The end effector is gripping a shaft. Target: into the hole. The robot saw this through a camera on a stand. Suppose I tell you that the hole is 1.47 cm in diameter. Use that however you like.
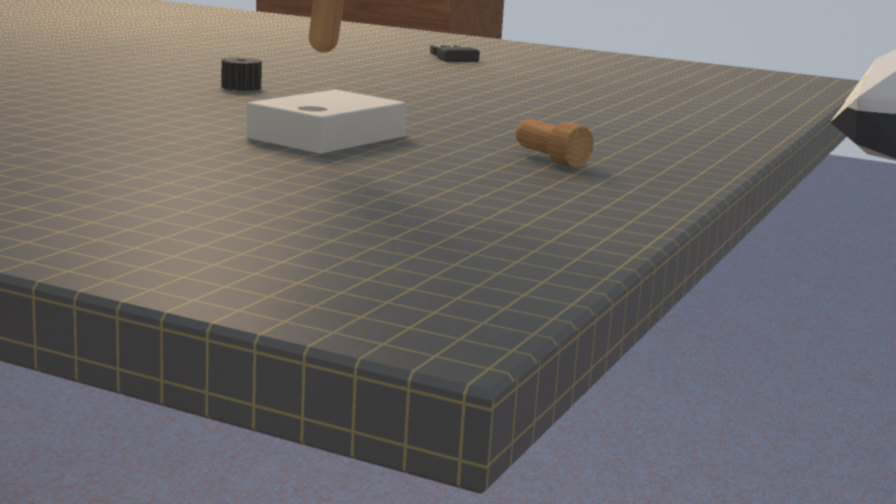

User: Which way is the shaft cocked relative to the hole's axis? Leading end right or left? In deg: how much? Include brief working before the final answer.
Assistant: Leading end at (321, 52)
20 mm back along its center line: (327, 10)
If it were straight, that would be at (323, 9)
The difference has a component of 4.2 px right
At about 2.13 px/mm, that's 4.2 / 2.13 = 2.0 mm
Its top leans asin(2.0 / 20) = 6° that way, so its leading end points left
Answer: Left, 6°

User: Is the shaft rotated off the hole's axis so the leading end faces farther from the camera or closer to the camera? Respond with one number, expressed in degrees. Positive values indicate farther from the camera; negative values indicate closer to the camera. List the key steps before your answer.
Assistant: If it were straight, the shaft would be seen about 83° from end-on
It's seen about 79° from end-on
Its top leans 83 - 79 = 4° closer to the camera, so its leading end points farther from the camera
Answer: 4

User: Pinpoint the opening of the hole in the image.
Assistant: (312, 108)

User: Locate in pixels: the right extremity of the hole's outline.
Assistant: (327, 109)

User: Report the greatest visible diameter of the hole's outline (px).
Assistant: 30 px

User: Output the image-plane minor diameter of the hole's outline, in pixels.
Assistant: 5 px

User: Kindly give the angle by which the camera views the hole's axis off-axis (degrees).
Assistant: 80°

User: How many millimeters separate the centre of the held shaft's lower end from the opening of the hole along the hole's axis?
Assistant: 27.9 mm

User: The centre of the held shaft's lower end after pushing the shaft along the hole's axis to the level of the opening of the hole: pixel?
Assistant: (319, 109)

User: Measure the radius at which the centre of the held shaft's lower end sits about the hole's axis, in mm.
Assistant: 4.3 mm
